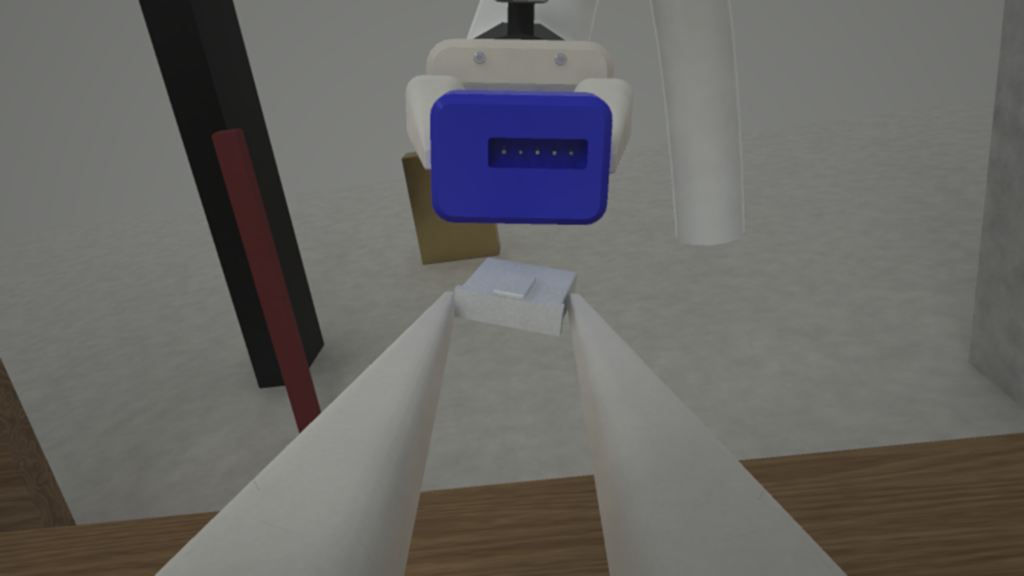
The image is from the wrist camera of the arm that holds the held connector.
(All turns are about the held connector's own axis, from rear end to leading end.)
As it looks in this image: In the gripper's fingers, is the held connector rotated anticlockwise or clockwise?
clockwise
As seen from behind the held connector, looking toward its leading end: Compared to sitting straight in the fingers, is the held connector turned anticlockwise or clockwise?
clockwise
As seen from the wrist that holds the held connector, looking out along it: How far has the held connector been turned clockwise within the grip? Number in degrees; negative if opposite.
4
